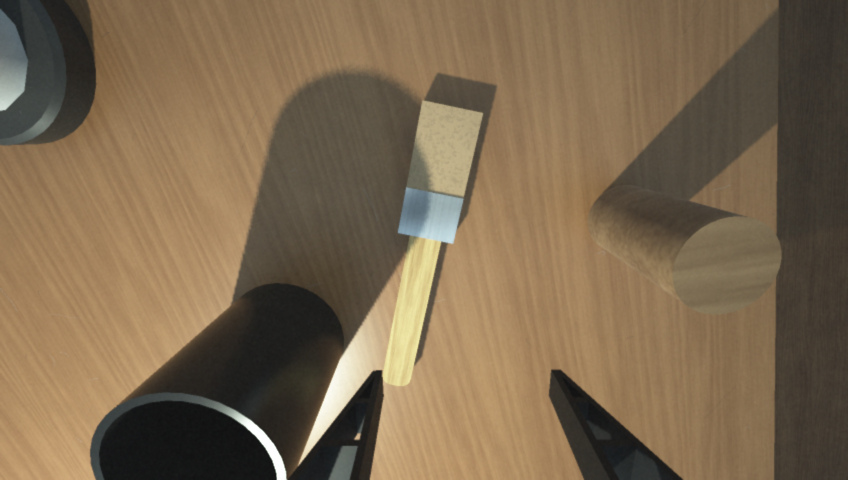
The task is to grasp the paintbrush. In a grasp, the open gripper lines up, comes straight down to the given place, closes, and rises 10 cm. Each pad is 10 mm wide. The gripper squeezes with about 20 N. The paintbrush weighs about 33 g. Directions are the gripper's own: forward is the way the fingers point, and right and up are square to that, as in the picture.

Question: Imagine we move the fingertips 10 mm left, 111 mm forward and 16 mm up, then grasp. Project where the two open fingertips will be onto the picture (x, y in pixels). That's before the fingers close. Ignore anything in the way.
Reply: [388, 237] and [477, 235]

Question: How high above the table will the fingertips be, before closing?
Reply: 3 mm

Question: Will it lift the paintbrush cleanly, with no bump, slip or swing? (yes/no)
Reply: yes

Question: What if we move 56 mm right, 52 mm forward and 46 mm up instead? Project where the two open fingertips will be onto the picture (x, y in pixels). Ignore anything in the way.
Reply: [529, 203] and [657, 201]

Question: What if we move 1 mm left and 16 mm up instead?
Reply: [378, 338] and [552, 337]

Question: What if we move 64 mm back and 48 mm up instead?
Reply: [290, 394] and [766, 393]
